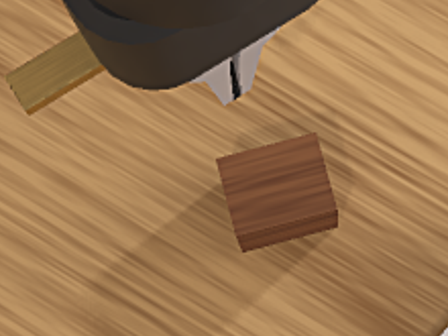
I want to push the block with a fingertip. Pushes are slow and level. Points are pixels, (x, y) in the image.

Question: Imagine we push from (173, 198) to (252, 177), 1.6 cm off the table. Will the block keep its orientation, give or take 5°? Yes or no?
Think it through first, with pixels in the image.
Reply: In the image, it goes mostly right.
The center of mass is at (278, 194).
The push's line passes above the center of mass.
Pushing right, above the center of mass, turns it clockwise.
Answer: No
